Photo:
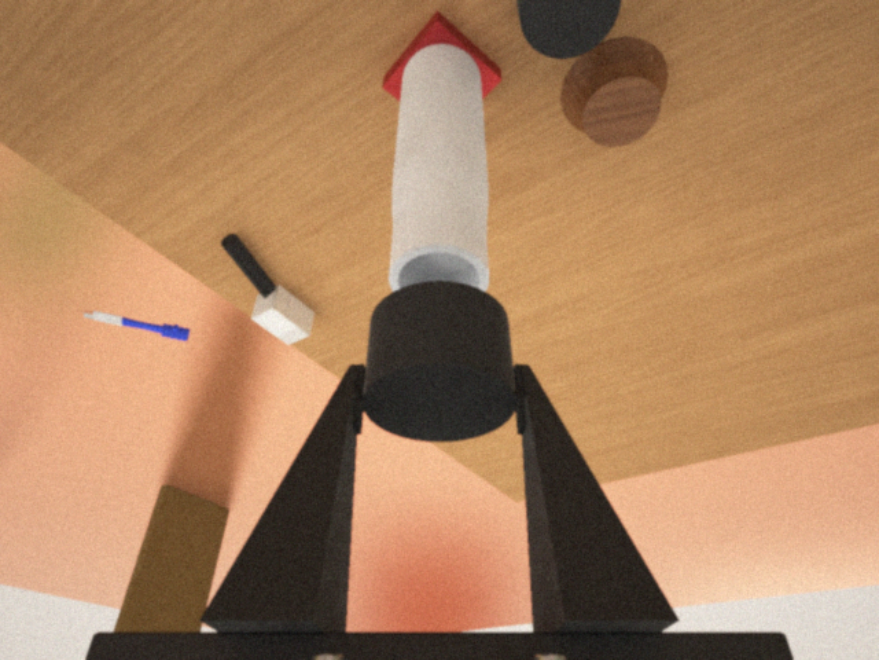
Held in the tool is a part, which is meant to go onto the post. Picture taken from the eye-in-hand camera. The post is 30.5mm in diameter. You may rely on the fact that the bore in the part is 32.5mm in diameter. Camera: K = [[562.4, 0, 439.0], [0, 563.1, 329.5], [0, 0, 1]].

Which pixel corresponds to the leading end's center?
(439,327)
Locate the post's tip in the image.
(438,282)
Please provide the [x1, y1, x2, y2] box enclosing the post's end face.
[390, 247, 486, 312]
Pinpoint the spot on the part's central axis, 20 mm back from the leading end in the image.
(439,392)
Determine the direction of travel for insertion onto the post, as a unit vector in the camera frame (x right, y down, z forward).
[0.01, -0.79, 0.61]
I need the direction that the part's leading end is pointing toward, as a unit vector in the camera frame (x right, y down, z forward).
[0.00, -0.79, 0.61]
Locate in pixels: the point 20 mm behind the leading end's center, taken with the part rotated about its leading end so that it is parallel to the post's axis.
(438,392)
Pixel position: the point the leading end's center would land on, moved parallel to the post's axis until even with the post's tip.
(440,259)
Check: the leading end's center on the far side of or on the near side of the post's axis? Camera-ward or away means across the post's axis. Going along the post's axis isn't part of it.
near side
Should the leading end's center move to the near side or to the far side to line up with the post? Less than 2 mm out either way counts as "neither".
far side
